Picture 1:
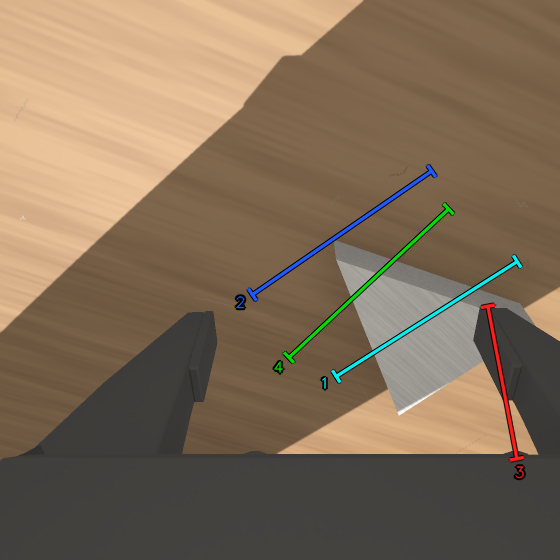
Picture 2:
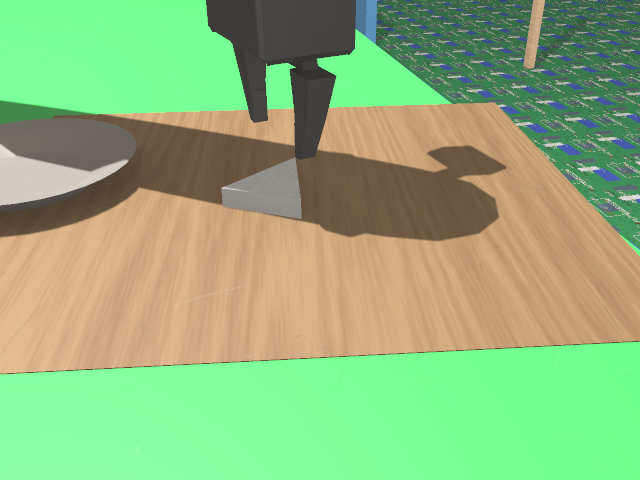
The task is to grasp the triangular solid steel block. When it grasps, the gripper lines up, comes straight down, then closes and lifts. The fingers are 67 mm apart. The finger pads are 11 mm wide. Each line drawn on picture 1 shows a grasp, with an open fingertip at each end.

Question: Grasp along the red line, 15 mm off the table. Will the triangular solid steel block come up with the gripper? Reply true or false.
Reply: false
